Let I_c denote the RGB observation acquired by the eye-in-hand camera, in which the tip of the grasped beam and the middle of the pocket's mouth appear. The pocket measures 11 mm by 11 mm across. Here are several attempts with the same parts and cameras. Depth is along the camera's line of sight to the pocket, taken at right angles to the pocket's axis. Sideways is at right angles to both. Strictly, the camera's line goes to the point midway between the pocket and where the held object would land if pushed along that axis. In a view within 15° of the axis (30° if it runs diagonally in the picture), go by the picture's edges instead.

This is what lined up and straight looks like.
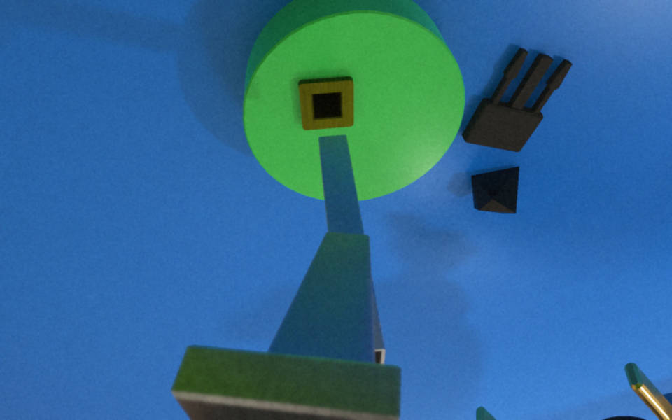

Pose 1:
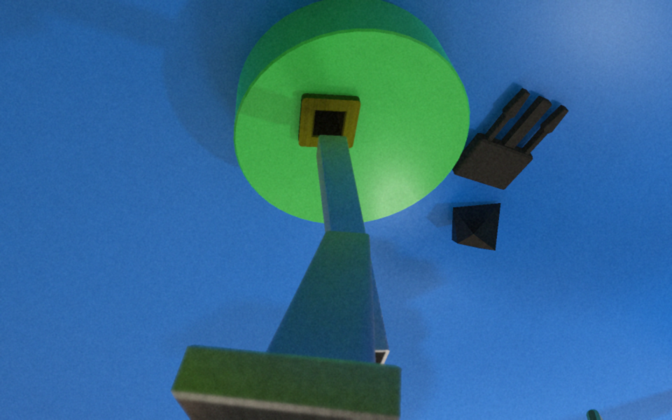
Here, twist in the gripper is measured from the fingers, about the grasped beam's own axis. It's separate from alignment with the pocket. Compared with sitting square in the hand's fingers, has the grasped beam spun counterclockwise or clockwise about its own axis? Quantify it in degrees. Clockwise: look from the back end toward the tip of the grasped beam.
9 deg clockwise
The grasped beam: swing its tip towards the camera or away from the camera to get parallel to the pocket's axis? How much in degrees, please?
0 deg
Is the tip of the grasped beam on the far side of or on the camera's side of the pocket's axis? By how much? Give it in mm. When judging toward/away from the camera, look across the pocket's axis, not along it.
2.1 mm to the far side

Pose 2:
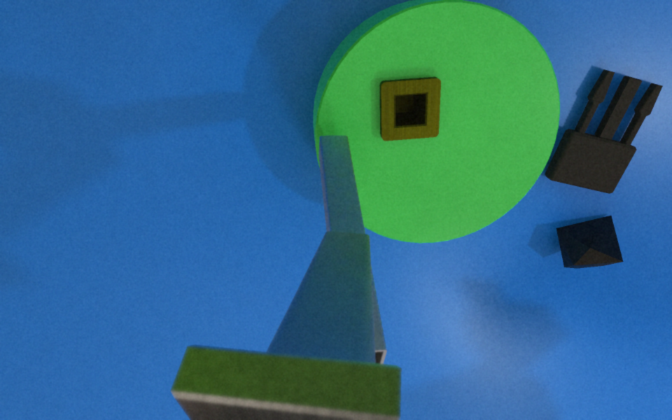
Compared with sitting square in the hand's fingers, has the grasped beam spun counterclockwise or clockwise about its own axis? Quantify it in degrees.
5 deg clockwise
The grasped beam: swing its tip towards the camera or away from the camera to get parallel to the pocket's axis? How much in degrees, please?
18 deg away

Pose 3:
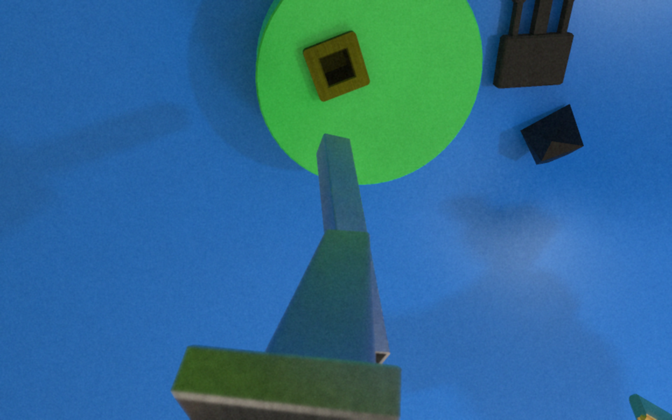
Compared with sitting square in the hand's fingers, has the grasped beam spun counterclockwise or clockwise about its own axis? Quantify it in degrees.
20 deg clockwise
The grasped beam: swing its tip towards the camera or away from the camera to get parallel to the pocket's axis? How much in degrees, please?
13 deg away
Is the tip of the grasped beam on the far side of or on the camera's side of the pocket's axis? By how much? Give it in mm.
17.2 mm to the far side

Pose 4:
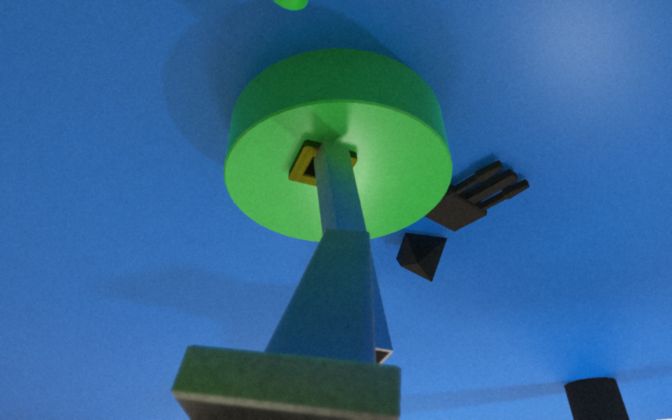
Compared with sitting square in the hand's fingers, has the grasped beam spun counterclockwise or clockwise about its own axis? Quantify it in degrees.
27 deg clockwise
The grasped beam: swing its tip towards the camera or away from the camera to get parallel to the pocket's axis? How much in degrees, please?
13 deg towards
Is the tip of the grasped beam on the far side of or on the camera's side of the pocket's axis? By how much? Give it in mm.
10.7 mm to the camera's side
